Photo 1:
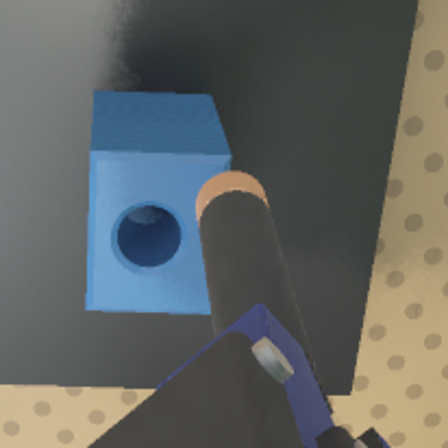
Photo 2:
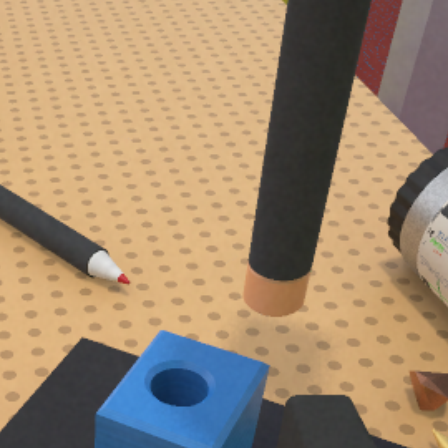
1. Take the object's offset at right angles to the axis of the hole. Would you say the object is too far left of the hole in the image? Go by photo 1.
No
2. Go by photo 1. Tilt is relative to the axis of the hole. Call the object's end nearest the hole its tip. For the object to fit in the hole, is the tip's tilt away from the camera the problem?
No
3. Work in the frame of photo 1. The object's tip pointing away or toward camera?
toward
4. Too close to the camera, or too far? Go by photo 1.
Too close.
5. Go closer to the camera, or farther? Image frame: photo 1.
Farther.
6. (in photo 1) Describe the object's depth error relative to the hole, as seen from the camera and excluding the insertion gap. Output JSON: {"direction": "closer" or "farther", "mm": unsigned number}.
{"direction": "closer", "mm": 11.9}
